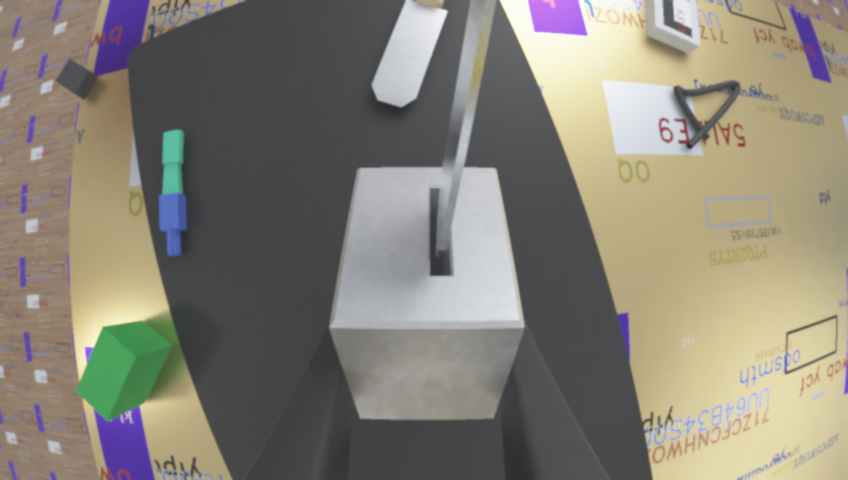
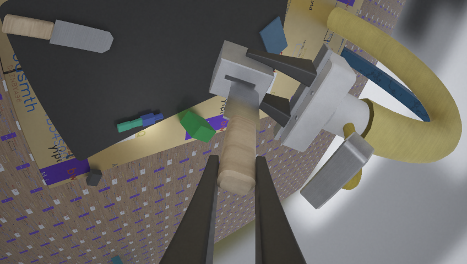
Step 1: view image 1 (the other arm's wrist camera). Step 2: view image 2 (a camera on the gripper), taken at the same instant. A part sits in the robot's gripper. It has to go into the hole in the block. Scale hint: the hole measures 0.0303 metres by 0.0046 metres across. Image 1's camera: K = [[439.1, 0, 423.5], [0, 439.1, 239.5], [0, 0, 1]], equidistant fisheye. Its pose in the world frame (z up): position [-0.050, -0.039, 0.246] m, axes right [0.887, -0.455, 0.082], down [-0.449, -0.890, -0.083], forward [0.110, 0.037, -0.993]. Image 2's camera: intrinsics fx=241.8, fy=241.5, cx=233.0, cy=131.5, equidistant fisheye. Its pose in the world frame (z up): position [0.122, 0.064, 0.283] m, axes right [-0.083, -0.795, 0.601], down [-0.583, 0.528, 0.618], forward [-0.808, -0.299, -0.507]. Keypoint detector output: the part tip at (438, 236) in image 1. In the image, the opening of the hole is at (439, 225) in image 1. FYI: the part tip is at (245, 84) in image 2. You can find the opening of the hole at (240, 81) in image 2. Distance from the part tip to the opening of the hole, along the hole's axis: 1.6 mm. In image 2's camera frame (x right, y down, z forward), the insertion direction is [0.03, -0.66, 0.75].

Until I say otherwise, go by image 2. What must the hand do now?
Tilt the part's rear end 2° right and 9° away from the camera, pivoting on its leading end. Turn it 3° counterclockwise, as seen from its rear end. Move the part 4.9 mm left and 2.3 mm toward the camera. Then guide it straight in.

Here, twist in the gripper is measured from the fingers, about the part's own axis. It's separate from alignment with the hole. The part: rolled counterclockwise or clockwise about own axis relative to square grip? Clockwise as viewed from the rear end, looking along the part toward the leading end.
clockwise
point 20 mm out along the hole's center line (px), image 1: (440, 156)
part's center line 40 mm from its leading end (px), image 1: (469, 67)
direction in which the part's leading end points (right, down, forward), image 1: [-0.12, 0.76, 0.64]
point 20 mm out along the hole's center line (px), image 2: (239, 92)
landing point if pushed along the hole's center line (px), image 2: (245, 84)
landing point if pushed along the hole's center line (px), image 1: (438, 241)
